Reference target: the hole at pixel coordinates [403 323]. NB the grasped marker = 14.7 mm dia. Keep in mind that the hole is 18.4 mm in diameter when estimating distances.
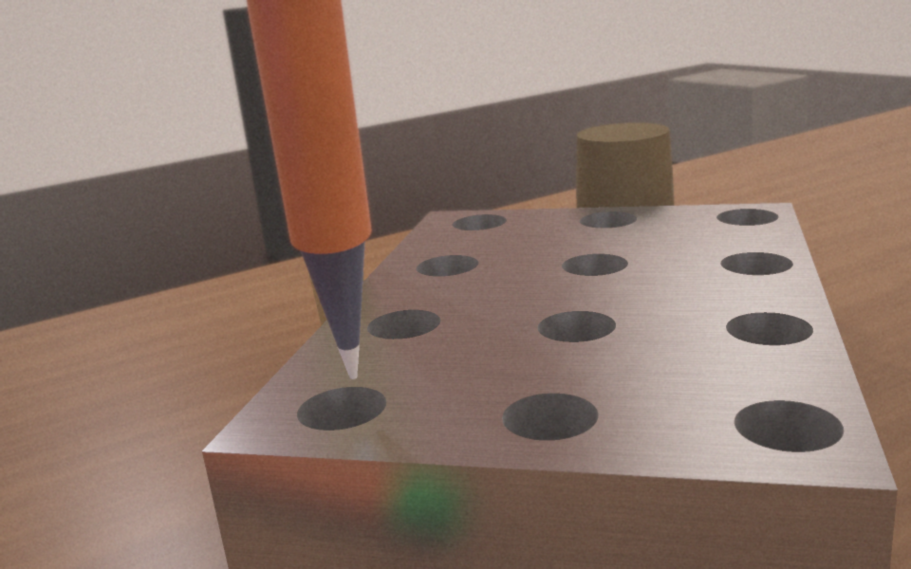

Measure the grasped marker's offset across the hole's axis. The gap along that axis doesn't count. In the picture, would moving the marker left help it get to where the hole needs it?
No
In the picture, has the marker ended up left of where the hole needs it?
Yes
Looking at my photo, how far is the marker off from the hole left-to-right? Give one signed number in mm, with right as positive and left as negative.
-12.6 mm
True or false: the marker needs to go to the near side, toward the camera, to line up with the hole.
False
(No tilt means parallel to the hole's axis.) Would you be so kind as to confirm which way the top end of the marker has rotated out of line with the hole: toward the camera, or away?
Toward
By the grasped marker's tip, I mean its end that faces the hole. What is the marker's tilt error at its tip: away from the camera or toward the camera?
The tip is off by 10° away from the camera.
